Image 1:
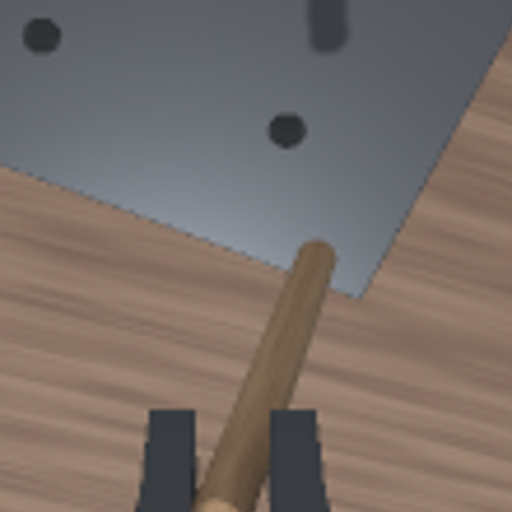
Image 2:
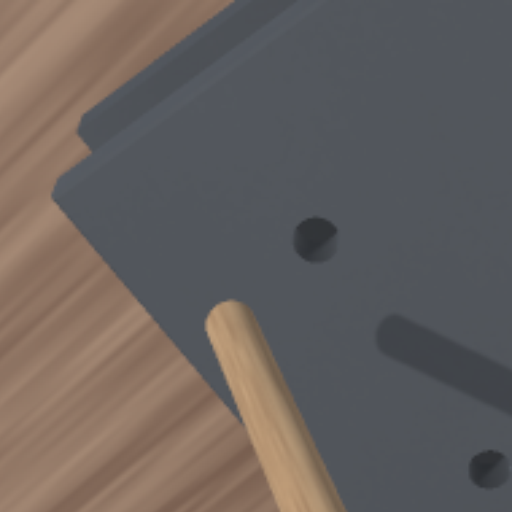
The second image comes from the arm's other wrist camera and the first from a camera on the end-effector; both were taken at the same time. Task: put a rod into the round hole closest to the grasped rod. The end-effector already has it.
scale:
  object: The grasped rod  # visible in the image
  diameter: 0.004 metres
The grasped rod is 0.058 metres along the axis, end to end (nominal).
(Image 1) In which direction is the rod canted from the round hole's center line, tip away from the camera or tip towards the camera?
away

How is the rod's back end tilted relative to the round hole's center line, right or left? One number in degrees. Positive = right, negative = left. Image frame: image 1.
-8

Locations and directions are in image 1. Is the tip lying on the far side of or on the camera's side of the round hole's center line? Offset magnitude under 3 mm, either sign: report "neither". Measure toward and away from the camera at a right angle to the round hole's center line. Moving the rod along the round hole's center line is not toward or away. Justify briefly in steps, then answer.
Image 1: tip at (316, 258), round hole at (287, 130)
Image 2: tip at (230, 324), round hole at (316, 240)
Let g be the gap along the axis, d the offset away from image 1's camera, and s the offset to the right in image 1
s ≈ 1.8 mm
In image 1 it looks 13.1 mm out along the axis: 0.4 g + 0.92 d - 0.01 s = 13.1
In image 2 it looks 7.2 mm out along the axis: 0.39 g - 0.31 d + 0.86 s = 7.2
Solving: g = 19.2 mm, d = 5.9 mm
=> far side

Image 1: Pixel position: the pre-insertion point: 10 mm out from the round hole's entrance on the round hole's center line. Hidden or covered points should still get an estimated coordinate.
(290, 168)

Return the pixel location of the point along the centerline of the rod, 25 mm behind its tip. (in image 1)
(284, 346)

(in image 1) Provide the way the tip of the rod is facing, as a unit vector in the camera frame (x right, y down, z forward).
[0.16, -0.46, 0.88]

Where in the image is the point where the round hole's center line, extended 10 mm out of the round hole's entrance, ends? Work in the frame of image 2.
(312, 288)

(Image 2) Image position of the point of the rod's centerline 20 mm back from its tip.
(279, 434)

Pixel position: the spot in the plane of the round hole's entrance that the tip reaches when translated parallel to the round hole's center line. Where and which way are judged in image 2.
(246, 229)

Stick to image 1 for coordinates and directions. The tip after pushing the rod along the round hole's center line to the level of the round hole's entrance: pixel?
(308, 178)
